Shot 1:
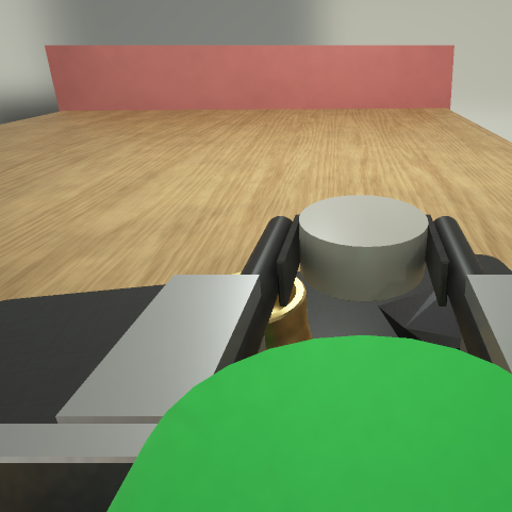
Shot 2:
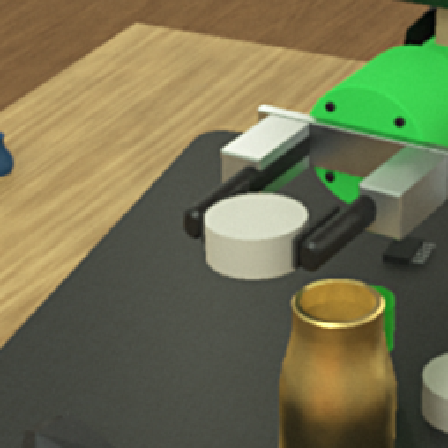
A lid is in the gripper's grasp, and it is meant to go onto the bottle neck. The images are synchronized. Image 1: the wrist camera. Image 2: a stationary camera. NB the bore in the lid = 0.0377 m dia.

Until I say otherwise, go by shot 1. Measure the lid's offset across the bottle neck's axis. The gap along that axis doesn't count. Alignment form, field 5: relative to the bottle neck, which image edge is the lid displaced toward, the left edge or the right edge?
Right edge
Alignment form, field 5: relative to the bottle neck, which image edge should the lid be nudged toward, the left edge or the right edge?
Left edge
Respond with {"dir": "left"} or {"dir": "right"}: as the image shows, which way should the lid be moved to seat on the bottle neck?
{"dir": "left"}
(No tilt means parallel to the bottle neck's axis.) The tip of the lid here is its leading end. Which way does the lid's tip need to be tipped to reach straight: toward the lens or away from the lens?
Toward the lens, by 2°.
